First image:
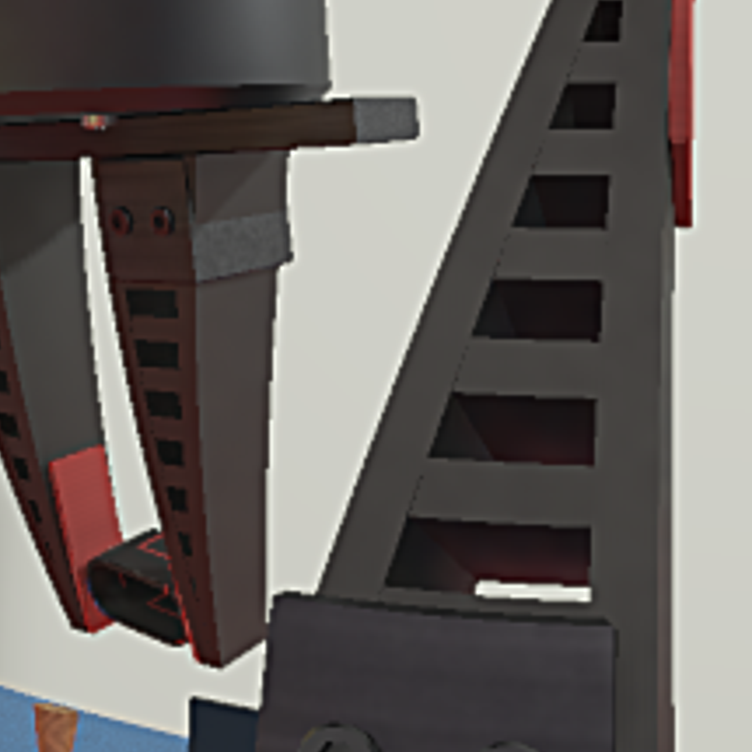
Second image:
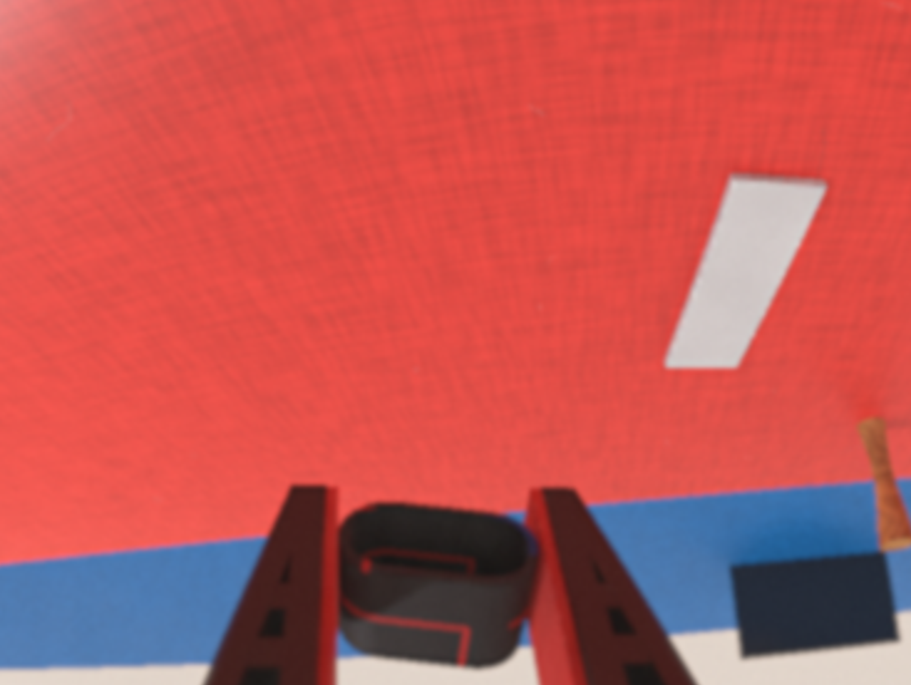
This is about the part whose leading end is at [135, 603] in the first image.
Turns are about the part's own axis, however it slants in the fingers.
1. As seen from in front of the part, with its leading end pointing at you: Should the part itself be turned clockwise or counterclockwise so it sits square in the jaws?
Counterclockwise
